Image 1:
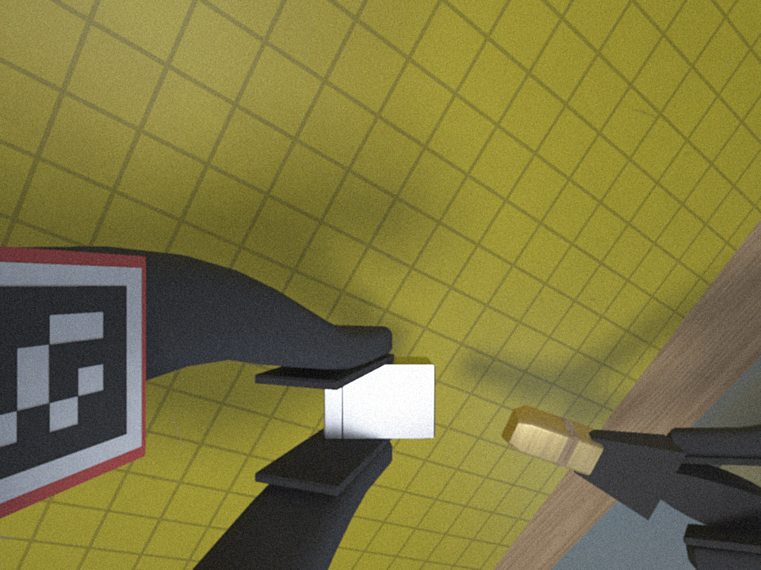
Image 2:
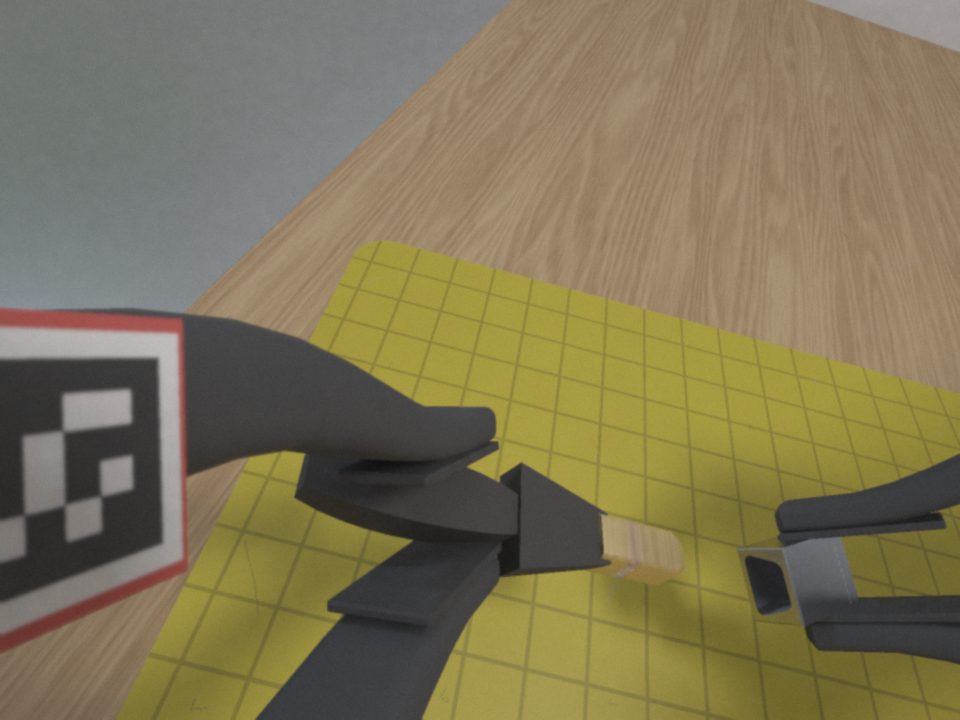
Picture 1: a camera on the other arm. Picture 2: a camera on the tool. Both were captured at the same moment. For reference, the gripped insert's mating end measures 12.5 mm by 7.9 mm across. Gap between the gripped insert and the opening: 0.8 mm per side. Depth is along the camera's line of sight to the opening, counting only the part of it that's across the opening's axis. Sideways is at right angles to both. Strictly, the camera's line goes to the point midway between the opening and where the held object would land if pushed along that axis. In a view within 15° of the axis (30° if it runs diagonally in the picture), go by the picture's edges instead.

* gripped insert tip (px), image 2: (674, 557)
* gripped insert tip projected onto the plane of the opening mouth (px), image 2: (731, 541)
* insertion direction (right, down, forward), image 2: [0.84, 0.00, 0.54]
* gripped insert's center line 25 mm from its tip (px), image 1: (592, 454)
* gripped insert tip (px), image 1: (510, 427)
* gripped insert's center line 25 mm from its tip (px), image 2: (587, 537)
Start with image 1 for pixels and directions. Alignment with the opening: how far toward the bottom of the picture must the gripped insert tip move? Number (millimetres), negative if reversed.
-8
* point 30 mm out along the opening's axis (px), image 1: (548, 394)
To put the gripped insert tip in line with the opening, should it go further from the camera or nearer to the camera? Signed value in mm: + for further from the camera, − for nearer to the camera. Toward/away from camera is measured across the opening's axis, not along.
-10
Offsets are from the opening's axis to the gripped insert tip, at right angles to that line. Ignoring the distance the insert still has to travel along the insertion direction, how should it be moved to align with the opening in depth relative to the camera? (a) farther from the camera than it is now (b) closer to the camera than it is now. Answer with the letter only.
b
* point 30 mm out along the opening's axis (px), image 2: (688, 615)
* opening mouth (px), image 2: (768, 585)
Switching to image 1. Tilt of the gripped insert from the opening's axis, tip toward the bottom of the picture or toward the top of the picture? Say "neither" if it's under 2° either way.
up
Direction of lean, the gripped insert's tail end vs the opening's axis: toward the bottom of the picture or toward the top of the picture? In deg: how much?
18° down
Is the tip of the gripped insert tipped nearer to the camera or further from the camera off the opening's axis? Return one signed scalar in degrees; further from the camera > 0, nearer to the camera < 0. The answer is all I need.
-10
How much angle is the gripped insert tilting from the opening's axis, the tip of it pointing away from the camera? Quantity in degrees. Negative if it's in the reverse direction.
-10
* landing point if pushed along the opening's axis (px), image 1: (428, 427)
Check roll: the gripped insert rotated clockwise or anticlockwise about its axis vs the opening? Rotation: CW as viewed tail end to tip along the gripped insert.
anticlockwise
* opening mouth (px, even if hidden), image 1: (431, 395)
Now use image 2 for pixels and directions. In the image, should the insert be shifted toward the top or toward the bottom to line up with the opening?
Toward the bottom
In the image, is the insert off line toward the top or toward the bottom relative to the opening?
Toward the top
